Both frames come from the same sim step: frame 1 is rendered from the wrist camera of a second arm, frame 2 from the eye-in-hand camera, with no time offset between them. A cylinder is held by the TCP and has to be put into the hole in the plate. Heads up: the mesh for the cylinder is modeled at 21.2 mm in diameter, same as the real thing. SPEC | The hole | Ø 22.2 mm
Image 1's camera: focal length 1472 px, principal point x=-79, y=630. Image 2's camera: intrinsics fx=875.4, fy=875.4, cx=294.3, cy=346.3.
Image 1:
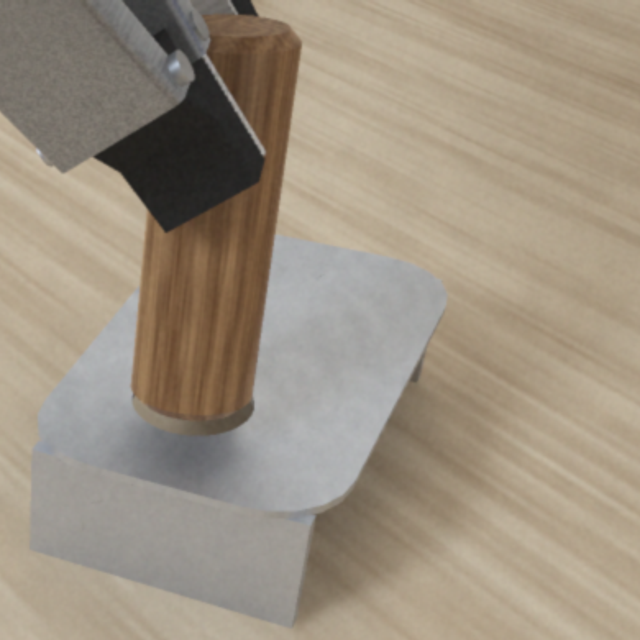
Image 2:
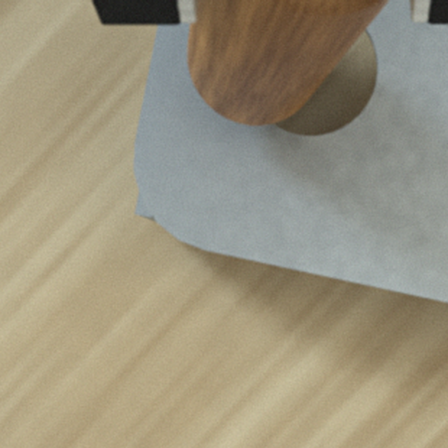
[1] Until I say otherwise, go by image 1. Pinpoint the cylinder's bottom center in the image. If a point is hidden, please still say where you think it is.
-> x=190, y=400
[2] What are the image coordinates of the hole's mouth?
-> x=193, y=401
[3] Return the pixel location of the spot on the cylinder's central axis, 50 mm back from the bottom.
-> x=224, y=107
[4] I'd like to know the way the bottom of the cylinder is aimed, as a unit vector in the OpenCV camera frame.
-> [-0.01, 0.84, 0.55]
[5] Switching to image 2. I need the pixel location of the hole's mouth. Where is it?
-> x=311, y=68
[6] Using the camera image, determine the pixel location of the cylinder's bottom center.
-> x=253, y=60
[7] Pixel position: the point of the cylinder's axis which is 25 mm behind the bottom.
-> x=273, y=13
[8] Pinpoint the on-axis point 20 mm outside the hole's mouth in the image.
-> x=312, y=34
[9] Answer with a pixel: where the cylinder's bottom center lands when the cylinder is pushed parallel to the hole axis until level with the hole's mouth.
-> x=255, y=69
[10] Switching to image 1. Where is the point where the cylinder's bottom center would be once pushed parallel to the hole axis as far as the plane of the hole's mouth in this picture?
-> x=186, y=429
